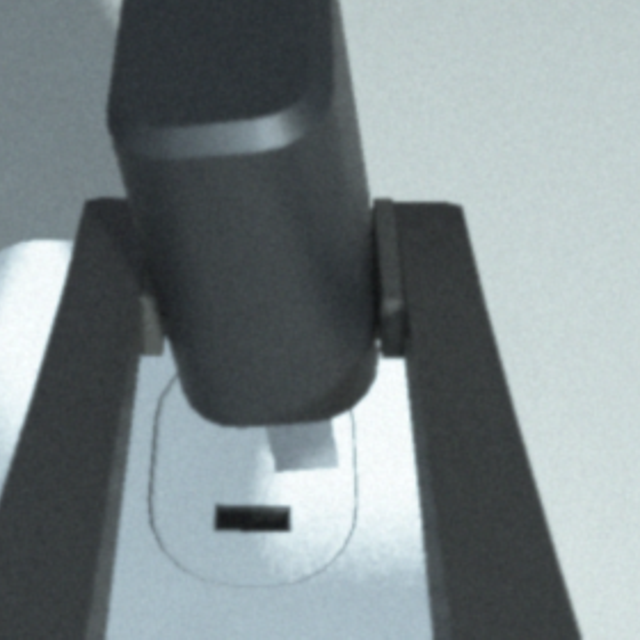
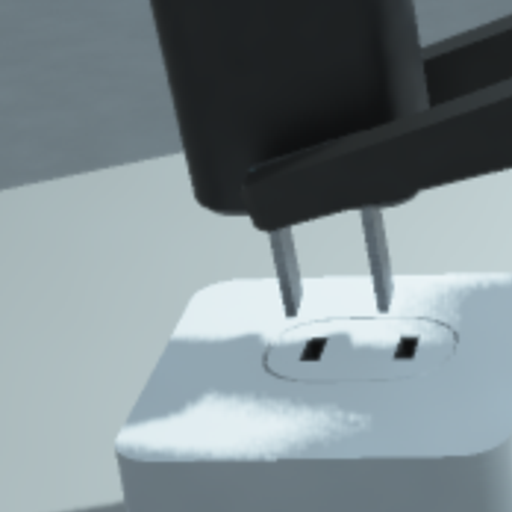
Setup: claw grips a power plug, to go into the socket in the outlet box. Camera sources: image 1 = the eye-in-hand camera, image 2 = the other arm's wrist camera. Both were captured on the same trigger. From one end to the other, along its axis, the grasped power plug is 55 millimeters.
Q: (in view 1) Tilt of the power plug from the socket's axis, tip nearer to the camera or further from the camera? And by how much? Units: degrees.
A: Nearer, 2°
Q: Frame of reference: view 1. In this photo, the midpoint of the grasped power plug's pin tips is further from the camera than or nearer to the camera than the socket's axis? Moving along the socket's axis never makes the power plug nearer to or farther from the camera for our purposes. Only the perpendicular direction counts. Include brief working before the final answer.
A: View 1: tip at (307, 409), socket at (253, 459)
View 2: tip at (340, 304), socket at (360, 348)
Let g be the gap along the axis, d the offset away from view 1's camera, and s the offset to the right in view 1
s ≈ 5.4 mm
In view 1 it looks 4.6 mm out along the axis: 0.52 g + 0.85 d - 0.03 s = 4.6
In view 2 it looks 6.1 mm out along the axis: 0.91 g + 0.08 d + 0.4 s = 6.1
Solving: g = 4.1 mm, d = 3.1 mm
Final answer: Further
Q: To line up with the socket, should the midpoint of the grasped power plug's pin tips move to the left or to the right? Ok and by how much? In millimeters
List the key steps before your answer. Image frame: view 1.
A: Tip at (307, 409), socket at (253, 459)
Gap along the axis ≈ 4.1 mm
Pushed straight in, it lands at (306, 432)
Its miss has a component of 52.6 px to the right
Scale that way ≈ 9.69 px/mm
Offset = 52.6 / 9.69 = 5.4 mm
Final answer: Left, 5.4 mm
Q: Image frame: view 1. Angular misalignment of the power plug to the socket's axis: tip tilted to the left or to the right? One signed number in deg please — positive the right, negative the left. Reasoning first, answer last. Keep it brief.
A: Tip at (307, 409)
50 mm back along its center line: (230, 46)
If it were straight, that would be at (319, 55)
The difference has a component of 89.3 px to the left
At about 11.91 px/mm, that's 89.3 / 11.91 = 7.5 mm
Its rear end leans asin(7.5 / 50) = 9° that way, so its tip points to the right
Final answer: 9
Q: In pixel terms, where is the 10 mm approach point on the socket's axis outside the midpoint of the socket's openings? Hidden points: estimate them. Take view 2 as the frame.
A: (352, 279)
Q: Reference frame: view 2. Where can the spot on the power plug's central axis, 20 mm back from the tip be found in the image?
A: (316, 173)
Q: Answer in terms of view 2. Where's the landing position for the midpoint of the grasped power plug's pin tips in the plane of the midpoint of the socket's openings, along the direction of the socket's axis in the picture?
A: (344, 332)
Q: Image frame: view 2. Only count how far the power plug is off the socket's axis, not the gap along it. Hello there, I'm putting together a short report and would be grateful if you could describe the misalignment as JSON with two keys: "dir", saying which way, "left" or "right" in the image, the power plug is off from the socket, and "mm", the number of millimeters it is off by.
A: {"dir": "left", "mm": 1.9}
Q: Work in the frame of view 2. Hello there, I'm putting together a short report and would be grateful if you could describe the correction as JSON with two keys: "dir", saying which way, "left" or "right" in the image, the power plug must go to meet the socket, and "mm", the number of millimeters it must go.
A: {"dir": "right", "mm": 1.9}
